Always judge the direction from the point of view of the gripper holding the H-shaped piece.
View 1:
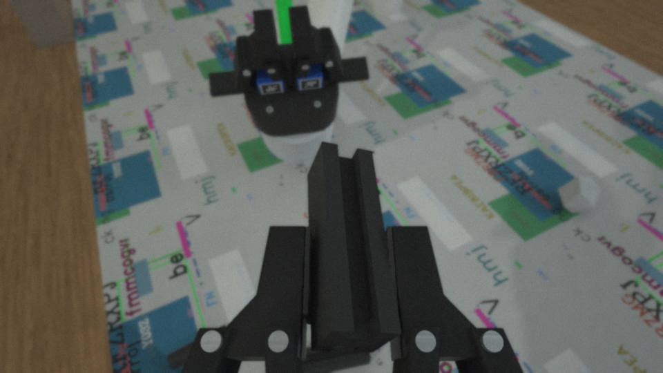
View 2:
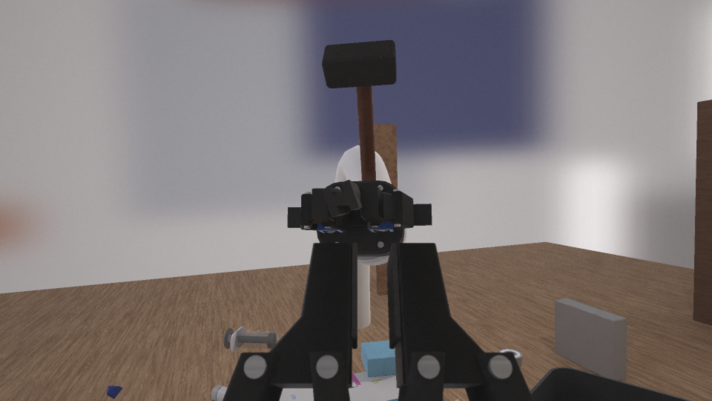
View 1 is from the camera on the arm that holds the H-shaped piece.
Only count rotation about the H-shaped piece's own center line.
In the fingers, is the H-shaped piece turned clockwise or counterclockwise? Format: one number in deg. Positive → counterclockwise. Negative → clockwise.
-18
